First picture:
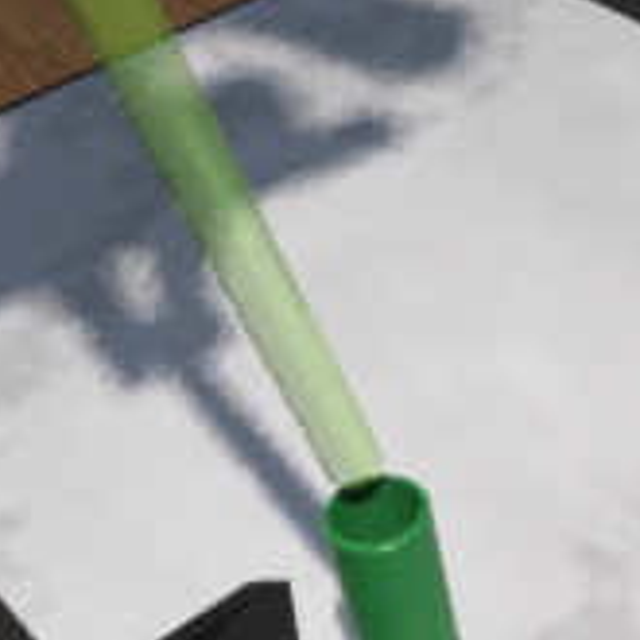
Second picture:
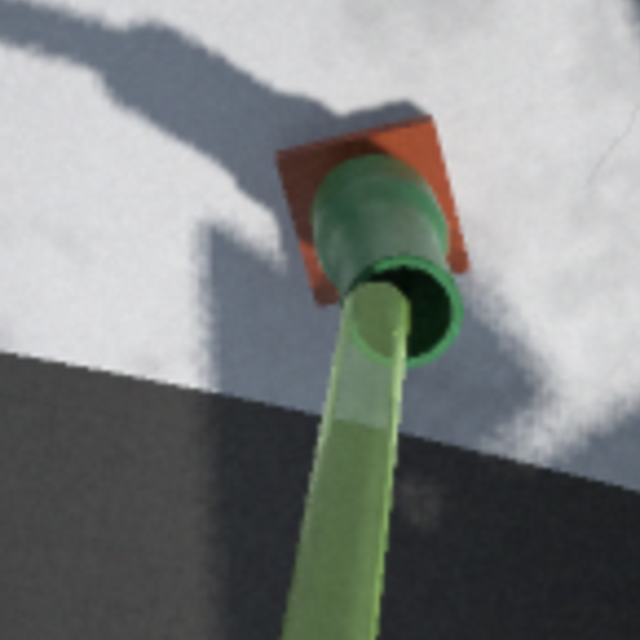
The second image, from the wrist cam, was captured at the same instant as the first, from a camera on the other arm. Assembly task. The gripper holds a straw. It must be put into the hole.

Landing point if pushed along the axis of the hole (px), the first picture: (362, 493)
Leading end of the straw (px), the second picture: (376, 311)
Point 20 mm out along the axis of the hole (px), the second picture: (416, 362)
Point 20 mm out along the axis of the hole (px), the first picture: (345, 395)
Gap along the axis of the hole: 5.0 mm
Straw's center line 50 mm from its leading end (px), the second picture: (345, 520)
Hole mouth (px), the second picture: (402, 313)
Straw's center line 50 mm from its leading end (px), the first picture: (184, 142)
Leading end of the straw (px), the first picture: (355, 466)

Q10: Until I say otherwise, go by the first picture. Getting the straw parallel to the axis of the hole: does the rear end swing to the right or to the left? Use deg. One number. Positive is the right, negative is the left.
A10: 9.9

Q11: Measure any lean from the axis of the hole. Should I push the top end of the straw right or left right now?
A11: Right
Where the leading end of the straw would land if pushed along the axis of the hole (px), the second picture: (373, 300)

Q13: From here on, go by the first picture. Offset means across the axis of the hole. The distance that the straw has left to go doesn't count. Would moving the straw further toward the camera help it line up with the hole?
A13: Yes
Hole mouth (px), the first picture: (375, 510)

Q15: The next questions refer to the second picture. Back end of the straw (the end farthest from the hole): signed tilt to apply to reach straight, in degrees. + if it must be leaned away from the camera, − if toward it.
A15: -5.5°

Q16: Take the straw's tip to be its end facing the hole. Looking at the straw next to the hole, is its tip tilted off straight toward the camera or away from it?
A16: Its tip is tilted off toward the camera.
